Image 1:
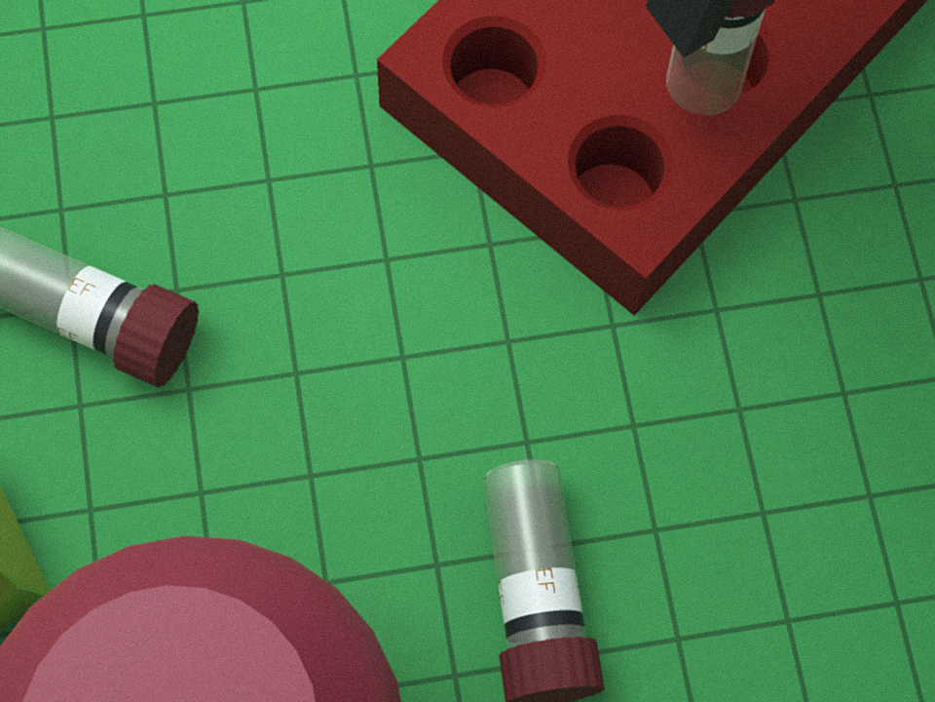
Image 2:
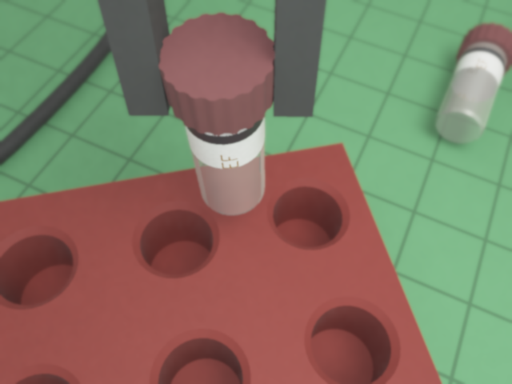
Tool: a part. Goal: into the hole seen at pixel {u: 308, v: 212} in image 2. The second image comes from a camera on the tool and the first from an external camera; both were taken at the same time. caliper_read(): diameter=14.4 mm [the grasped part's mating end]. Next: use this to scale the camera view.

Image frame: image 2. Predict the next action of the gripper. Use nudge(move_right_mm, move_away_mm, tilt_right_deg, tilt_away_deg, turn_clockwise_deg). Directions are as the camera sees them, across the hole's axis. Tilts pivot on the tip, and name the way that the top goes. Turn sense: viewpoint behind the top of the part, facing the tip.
nudge(18.3, 2.6, 2, 4, 0)

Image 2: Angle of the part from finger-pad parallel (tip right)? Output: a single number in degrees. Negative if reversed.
+0.8
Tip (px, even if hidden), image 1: (703,85)
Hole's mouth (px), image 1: (620,162)
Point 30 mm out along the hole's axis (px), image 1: (637,87)
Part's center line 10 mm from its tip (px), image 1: (711,55)
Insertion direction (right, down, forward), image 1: [-0.02, 0.34, 0.94]
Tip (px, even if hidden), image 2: (232,188)
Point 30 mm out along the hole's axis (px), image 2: (327,135)
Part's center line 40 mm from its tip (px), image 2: (218,65)
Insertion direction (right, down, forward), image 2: [-0.04, 0.54, 0.84]
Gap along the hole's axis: 10.9 mm
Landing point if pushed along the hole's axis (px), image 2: (233,212)
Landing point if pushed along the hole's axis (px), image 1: (695,112)
